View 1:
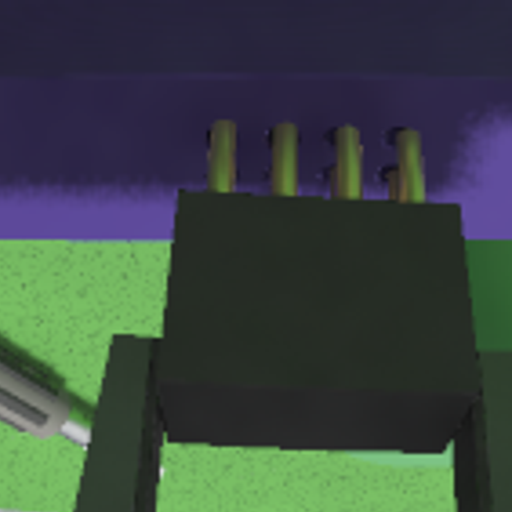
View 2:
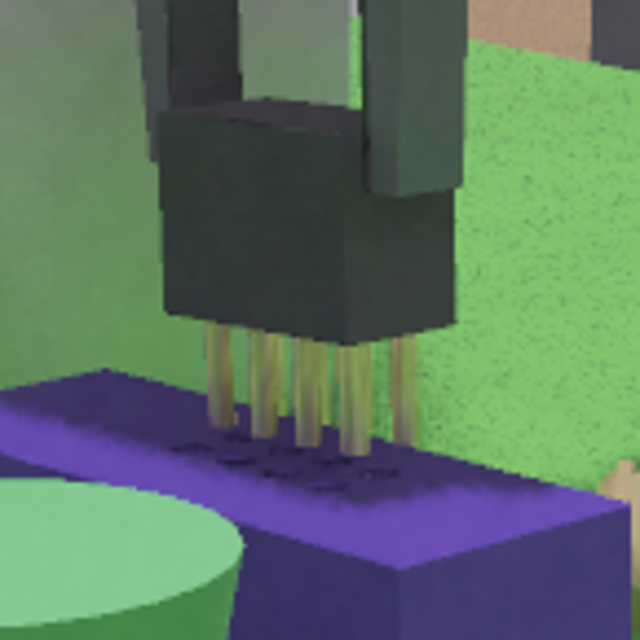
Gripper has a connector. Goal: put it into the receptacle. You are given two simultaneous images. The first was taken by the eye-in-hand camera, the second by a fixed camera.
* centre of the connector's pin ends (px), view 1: (314, 152)
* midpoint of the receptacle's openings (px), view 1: (309, 158)
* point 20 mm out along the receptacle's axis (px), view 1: (316, 280)
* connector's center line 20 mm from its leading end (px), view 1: (314, 279)
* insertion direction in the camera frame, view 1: [-0.01, -0.77, 0.64]
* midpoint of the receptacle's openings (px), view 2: (284, 461)
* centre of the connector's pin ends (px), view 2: (313, 433)
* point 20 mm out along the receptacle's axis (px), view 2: (282, 297)
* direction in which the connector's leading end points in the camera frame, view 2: [0.01, 0.98, 0.19]
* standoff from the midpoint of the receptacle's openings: 2.6 mm
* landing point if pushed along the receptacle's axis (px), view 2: (313, 455)
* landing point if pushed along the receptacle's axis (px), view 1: (313, 137)

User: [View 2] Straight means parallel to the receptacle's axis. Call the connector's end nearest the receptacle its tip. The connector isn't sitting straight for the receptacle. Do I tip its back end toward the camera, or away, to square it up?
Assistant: Toward

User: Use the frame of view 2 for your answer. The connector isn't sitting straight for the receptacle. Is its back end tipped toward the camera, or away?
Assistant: Away

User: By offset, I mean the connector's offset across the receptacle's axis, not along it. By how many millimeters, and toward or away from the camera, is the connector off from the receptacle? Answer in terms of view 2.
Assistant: 2.7 mm away from the camera.

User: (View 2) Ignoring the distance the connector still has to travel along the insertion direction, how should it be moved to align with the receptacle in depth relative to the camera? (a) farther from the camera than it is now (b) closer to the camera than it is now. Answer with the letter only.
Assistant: b

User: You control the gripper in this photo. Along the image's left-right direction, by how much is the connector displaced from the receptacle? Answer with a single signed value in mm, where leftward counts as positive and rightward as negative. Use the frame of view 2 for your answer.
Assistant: -3.4 mm

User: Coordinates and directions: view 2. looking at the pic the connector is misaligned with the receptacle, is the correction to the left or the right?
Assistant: to the left

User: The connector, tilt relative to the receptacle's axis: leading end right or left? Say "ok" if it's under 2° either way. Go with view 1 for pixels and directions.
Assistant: right

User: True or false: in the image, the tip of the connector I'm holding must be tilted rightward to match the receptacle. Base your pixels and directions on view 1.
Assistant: False

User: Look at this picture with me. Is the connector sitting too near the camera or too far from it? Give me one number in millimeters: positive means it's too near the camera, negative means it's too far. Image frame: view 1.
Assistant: +4.3 mm

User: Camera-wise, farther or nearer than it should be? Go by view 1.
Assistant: Nearer
